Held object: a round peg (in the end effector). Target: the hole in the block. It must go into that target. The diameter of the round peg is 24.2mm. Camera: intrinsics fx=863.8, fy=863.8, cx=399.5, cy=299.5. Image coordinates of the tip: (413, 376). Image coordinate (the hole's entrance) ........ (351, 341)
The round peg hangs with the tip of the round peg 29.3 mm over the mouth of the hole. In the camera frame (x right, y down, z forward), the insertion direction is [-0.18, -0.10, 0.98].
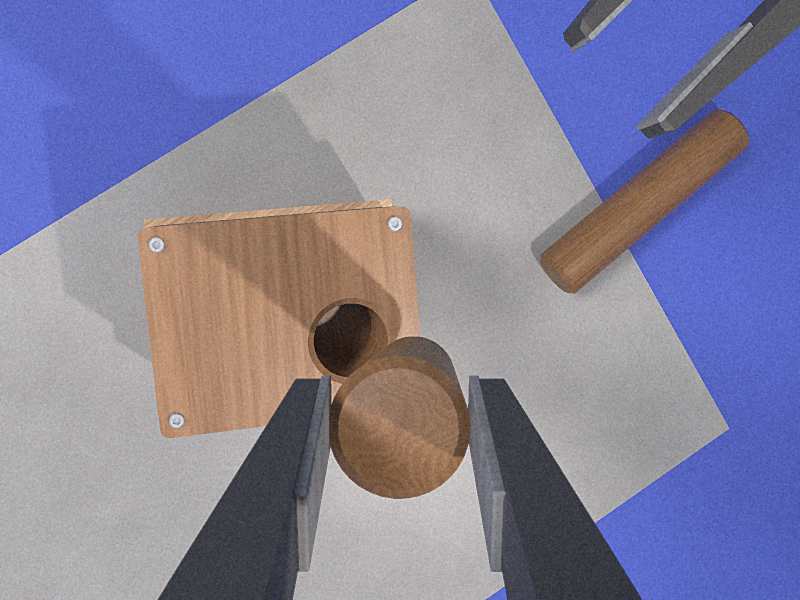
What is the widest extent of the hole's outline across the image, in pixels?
75 px
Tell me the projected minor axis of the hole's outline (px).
73 px
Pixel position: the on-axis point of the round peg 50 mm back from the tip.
(408, 393)
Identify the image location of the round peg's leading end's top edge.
(414, 342)
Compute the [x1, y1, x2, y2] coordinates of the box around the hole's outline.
[314, 304, 388, 378]
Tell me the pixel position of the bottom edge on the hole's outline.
(352, 378)
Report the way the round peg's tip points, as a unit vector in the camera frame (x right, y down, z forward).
[0.04, 0.01, 1.00]
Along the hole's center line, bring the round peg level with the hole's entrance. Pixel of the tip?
(396, 360)
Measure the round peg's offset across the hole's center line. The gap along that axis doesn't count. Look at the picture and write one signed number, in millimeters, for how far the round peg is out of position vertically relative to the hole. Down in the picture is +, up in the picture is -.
+6.6 mm
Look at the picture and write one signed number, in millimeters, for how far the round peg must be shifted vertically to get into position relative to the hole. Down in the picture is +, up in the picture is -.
-6.6 mm
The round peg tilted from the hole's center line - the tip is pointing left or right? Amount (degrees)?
Right, 12.7°
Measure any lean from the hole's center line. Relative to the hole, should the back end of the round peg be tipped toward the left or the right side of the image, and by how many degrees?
Toward the right side, 12.7 degrees
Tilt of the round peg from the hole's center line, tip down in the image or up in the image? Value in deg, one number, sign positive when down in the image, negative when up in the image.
+6.4
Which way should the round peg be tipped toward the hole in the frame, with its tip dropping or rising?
rising
